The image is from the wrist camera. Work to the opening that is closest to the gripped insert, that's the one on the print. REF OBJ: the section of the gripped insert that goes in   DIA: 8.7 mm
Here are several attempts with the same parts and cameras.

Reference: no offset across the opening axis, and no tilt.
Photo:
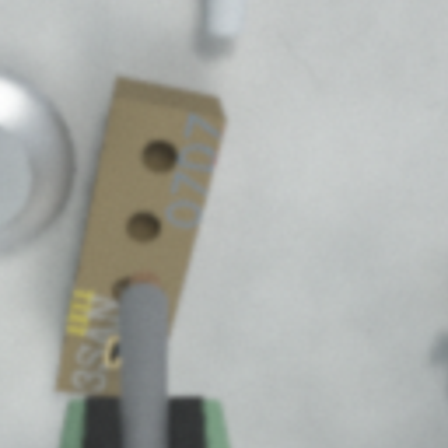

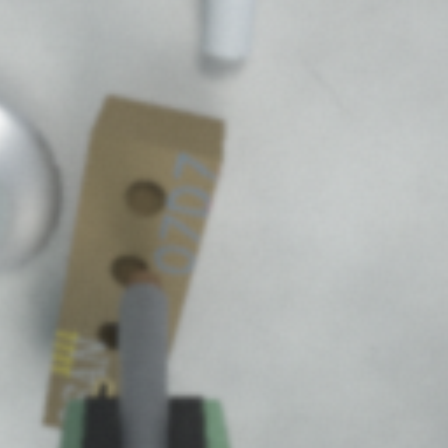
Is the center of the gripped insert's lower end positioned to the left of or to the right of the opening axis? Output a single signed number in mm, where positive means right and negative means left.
4.2

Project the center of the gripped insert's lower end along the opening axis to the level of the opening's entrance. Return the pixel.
(146, 272)

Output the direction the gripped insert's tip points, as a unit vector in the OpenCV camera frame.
[0.03, -0.42, 0.91]

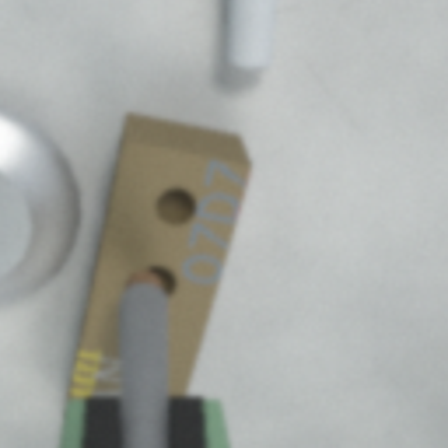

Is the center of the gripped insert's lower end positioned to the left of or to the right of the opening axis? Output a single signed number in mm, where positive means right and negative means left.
-3.3

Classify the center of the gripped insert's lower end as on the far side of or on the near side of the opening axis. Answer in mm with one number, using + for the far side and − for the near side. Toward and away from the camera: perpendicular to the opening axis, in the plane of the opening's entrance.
-2.9

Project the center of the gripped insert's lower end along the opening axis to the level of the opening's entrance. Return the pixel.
(143, 273)

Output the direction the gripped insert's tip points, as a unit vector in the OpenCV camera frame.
[0.03, -0.42, 0.91]

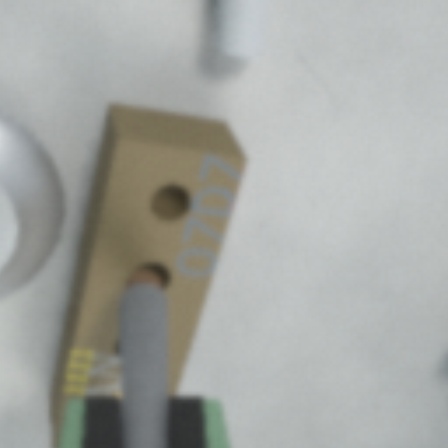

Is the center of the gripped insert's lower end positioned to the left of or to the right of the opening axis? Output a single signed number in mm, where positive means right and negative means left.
-2.1

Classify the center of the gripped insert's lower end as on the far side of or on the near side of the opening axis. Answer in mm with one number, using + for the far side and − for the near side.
-0.6

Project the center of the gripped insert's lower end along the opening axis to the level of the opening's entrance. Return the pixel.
(142, 278)

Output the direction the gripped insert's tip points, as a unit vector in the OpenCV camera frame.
[0.03, -0.42, 0.91]

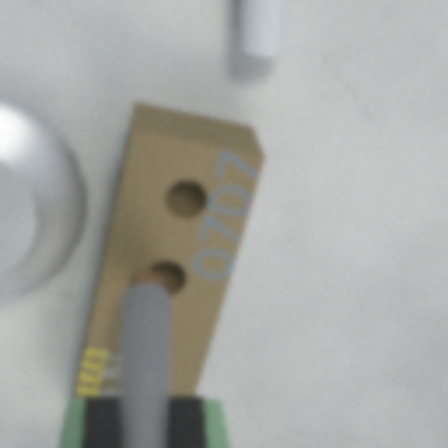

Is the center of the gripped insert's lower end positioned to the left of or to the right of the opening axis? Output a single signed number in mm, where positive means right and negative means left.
-4.8

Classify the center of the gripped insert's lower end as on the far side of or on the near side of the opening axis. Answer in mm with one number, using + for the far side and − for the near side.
1.0

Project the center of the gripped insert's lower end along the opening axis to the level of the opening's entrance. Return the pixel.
(146, 282)

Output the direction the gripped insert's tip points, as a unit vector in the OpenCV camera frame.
[0.04, -0.43, 0.90]

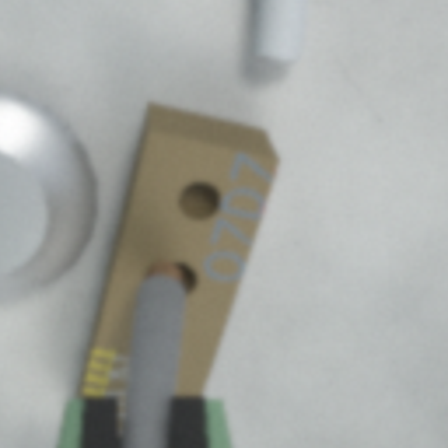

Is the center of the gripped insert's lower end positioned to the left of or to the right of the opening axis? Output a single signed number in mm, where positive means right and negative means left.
-3.1

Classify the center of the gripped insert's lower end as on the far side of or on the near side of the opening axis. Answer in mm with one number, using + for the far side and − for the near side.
-1.8

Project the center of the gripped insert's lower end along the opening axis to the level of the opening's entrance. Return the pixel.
(163, 274)

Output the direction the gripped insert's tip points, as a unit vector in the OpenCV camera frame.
[0.11, -0.47, 0.88]

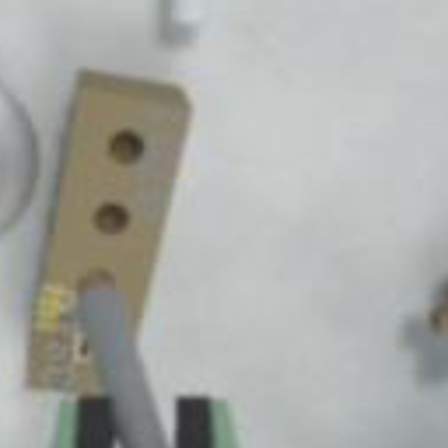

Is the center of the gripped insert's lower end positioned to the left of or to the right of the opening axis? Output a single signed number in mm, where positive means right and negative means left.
-5.6

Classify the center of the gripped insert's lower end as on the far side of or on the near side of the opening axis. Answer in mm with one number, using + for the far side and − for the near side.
2.5

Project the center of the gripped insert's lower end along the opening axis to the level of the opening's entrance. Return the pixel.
(91, 228)

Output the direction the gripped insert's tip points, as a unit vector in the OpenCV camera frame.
[-0.17, -0.42, 0.89]
